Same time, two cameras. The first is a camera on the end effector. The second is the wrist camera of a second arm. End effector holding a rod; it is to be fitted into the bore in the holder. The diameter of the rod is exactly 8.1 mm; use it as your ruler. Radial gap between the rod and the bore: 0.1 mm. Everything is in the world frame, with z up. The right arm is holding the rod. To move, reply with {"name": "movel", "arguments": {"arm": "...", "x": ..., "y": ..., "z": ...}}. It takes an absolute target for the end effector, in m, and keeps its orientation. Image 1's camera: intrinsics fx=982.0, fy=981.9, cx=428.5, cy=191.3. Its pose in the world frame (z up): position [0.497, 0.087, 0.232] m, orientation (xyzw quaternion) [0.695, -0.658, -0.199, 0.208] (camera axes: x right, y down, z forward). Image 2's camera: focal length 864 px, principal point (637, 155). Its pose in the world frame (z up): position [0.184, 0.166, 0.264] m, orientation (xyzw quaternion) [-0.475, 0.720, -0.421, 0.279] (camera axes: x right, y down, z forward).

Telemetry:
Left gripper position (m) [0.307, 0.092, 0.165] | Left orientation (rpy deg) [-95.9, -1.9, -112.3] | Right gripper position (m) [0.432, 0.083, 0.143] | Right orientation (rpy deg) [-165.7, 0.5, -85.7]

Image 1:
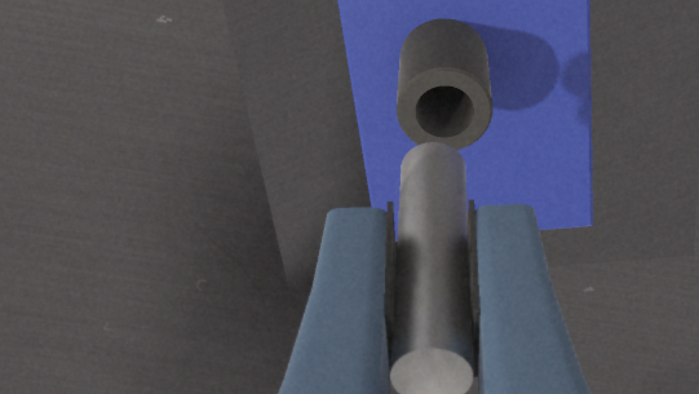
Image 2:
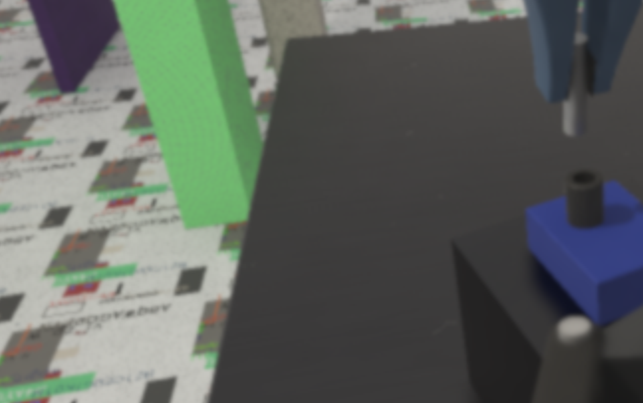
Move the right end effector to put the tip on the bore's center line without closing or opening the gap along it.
{"name": "movel", "arguments": {"arm": "right", "x": 0.430, "y": 0.081, "z": 0.143}}

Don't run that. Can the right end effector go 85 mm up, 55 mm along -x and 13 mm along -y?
{"name": "movel", "arguments": {"arm": "right", "x": 0.377, "y": 0.070, "z": 0.228}}
